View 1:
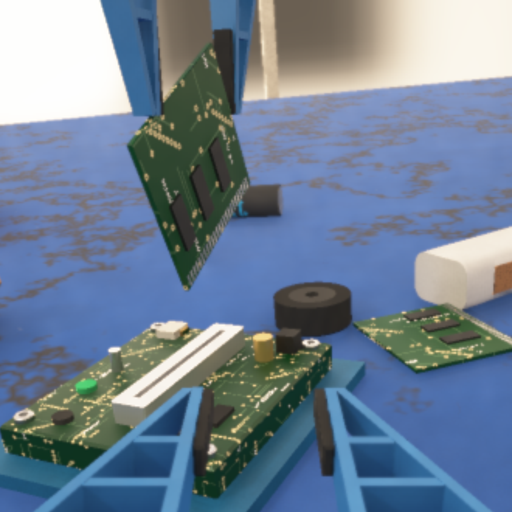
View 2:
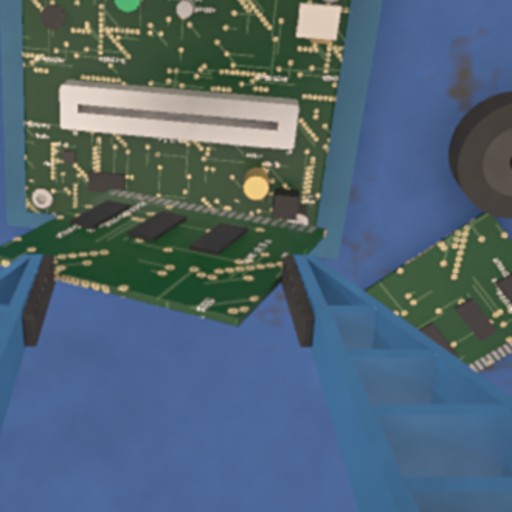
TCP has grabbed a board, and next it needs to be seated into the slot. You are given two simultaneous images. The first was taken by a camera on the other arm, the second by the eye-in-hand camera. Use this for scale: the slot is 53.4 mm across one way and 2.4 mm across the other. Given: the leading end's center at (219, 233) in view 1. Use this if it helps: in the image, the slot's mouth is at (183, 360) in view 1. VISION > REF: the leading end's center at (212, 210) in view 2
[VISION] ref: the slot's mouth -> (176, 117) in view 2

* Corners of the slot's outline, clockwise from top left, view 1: (132, 396), (220, 329), (226, 330), (139, 397)
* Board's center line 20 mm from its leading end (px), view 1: (200, 175)
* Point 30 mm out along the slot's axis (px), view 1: (171, 269)
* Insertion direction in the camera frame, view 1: [0.07, 0.89, 0.45]
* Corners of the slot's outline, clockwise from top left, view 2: (77, 103), (278, 121), (277, 130), (77, 112)
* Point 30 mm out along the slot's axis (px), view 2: (162, 149)
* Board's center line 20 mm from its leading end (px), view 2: (169, 239)
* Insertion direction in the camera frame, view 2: [0.11, -0.42, 0.90]
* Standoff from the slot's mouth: 38 mm
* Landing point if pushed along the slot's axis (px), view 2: (221, 160)
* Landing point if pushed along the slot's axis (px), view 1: (231, 348)
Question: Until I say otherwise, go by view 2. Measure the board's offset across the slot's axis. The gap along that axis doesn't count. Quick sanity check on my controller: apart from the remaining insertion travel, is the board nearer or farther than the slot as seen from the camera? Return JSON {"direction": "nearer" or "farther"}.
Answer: {"direction": "farther"}
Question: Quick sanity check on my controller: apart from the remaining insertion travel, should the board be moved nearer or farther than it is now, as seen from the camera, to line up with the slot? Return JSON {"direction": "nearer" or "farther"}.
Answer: {"direction": "nearer"}
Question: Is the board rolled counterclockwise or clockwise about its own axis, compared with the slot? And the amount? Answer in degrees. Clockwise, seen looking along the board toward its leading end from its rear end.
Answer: 3° counterclockwise
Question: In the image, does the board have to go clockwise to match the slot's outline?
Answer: Yes.
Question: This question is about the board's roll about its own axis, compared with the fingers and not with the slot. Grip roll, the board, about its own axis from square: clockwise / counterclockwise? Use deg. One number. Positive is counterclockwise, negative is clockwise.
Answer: 0
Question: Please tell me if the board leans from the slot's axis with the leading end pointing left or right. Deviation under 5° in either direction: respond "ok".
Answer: Right
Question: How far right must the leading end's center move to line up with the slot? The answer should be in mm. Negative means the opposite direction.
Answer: -15
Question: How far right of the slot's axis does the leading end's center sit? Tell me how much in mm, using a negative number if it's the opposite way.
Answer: 15
